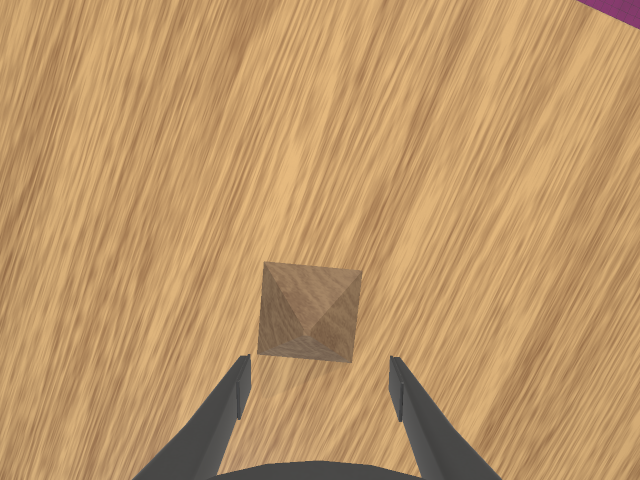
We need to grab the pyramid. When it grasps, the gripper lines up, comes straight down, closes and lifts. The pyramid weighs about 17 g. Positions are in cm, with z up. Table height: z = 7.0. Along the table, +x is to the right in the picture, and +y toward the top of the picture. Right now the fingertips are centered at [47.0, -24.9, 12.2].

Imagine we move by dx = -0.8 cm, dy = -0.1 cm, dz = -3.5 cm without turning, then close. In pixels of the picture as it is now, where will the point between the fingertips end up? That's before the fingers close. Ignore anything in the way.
[305, 339]

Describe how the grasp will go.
It slips out of the fingers as they lift.

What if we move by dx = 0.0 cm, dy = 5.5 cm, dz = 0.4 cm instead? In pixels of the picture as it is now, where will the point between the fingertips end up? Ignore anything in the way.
[320, 243]
